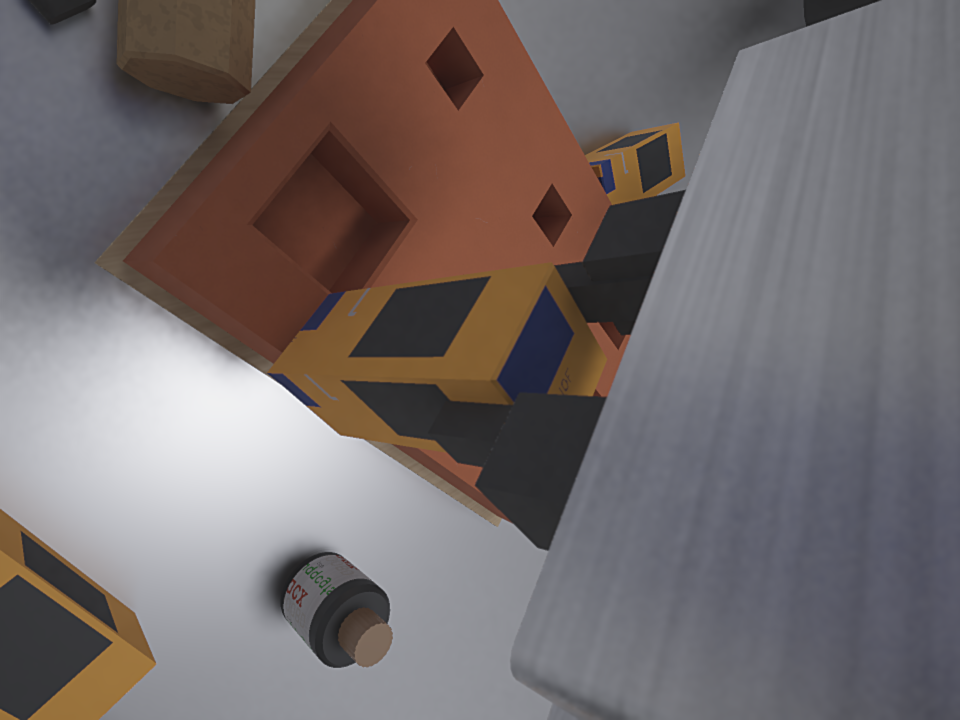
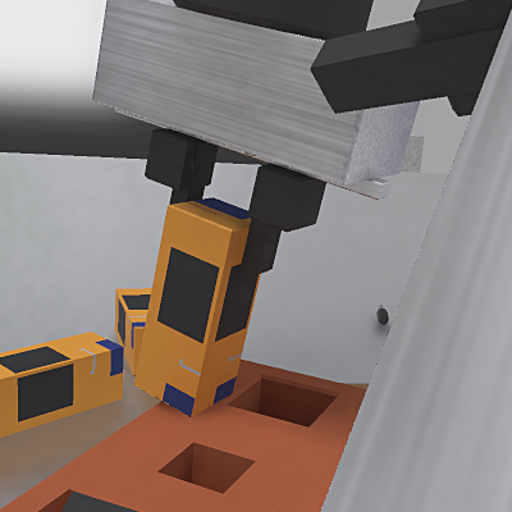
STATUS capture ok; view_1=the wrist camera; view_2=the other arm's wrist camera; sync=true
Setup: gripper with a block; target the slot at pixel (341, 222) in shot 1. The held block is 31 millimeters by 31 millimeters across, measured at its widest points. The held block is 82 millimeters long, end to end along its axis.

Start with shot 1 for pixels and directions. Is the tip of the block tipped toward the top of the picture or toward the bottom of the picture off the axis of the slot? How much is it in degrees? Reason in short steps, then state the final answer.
Tip at (333, 365)
50 mm back along its center line: (449, 366)
If it were straight, that would be at (431, 395)
The difference has a component of 27.7 px toward the top of the picture
At about 4.07 px/mm, that's 27.7 / 4.07 = 6.8 mm
Its tail end leans asin(6.8 / 50) = 8° that way, so its tip points toward the bottom of the picture
So: Down, 8 degrees

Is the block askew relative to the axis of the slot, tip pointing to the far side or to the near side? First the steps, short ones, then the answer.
Tip at (333, 365)
50 mm back along its center line: (449, 366)
If it were straight, that would be at (431, 395)
The difference has a component of 17.5 px to the far side
At about 3.22 px/mm, that's 17.5 / 3.22 = 5.4 mm
Its tail end leans asin(5.4 / 50) = 6° that way, so its tip points to the near side
So: Near side

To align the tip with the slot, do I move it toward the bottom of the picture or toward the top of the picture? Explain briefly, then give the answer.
Tip at (333, 365), slot at (341, 222)
Gap along the axis ≈ 2.8 mm
Pushed straight in, it lands at (328, 364)
Its miss has a component of 142.6 px toward the bottom of the picture
Scale that way ≈ 3.26 px/mm
Offset = 142.6 / 3.26 = 43.7 mm
So: Up

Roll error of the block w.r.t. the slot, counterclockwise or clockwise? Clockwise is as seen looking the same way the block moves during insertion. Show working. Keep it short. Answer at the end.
Across its tip, its midline runs from (305, 404) to (358, 329)
Matched to the slot, that would run from (309, 407) to (355, 326)
So it's rolled about 7° clockwise
So: Clockwise

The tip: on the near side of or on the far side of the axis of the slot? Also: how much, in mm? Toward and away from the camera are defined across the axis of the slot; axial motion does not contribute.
Near side, 0.9 mm

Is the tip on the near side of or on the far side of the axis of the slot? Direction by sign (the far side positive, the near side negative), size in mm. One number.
-0.9
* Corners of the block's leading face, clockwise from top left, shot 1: (327, 297), (386, 359), (338, 432), (268, 372)
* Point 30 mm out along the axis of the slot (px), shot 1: (396, 216)
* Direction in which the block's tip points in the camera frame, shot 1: [-0.76, 0.00, 0.66]
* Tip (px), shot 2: (183, 390)
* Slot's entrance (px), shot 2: (282, 398)
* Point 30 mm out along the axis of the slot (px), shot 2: (288, 333)
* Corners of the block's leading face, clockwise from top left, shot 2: (135, 386), (177, 366), (229, 394), (190, 417)
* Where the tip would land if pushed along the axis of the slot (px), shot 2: (183, 396)

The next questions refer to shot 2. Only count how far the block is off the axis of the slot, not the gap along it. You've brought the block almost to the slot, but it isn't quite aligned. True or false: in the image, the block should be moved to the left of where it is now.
False
